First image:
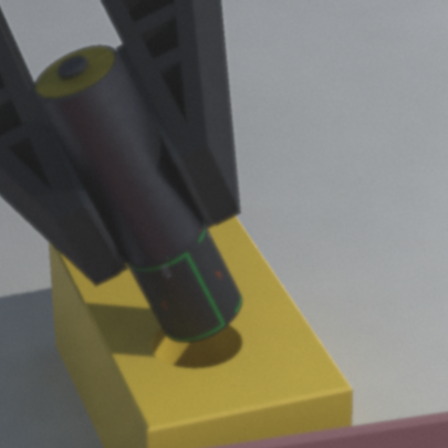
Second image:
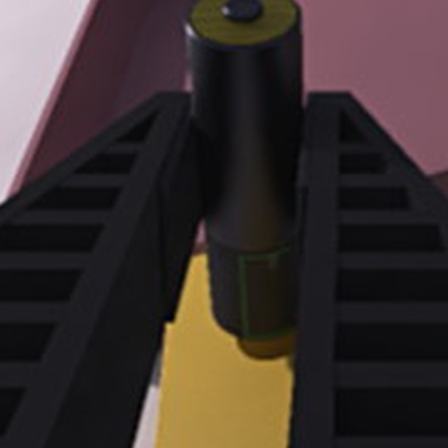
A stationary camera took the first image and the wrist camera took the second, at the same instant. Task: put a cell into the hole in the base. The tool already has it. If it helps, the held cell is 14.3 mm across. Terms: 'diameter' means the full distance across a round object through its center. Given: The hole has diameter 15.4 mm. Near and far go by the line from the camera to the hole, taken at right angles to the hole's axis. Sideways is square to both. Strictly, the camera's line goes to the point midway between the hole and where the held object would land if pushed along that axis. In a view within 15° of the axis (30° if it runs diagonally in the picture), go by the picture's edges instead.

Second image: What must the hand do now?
Swing the cell's upper end 19° to the left and 11° further from the camera, pivoting on its bottom. Shift the cell 1.8 mm to the right. Then push it straight in.
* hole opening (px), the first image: (196, 342)
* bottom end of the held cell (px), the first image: (203, 315)
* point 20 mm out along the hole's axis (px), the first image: (193, 238)
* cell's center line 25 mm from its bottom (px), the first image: (142, 198)
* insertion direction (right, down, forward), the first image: [-0.02, 0.85, 0.53]
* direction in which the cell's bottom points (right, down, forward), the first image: [0.35, 0.74, 0.57]
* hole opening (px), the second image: (283, 317)
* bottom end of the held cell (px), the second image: (260, 303)
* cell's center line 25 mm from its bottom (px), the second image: (252, 171)
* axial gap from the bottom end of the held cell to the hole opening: 4.6 mm
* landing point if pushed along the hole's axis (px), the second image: (273, 325)
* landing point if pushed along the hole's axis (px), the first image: (204, 338)
